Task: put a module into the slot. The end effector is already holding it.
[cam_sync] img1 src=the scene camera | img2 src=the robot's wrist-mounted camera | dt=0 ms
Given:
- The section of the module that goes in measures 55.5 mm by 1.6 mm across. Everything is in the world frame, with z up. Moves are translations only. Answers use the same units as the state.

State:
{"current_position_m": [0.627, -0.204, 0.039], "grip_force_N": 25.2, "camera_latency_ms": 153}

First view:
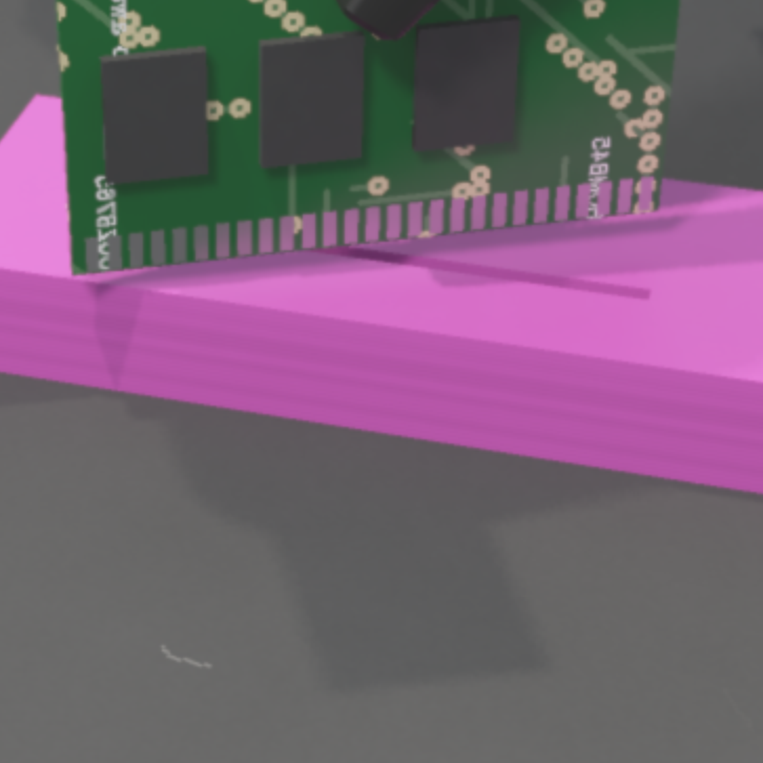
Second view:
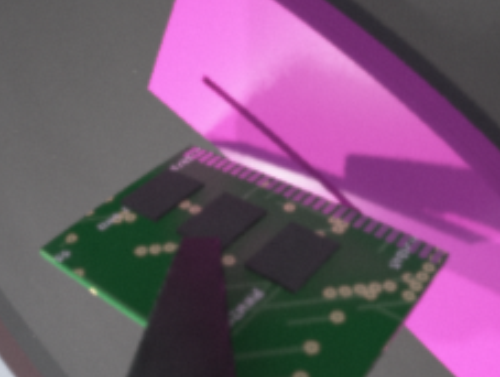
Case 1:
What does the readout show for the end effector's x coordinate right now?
0.627
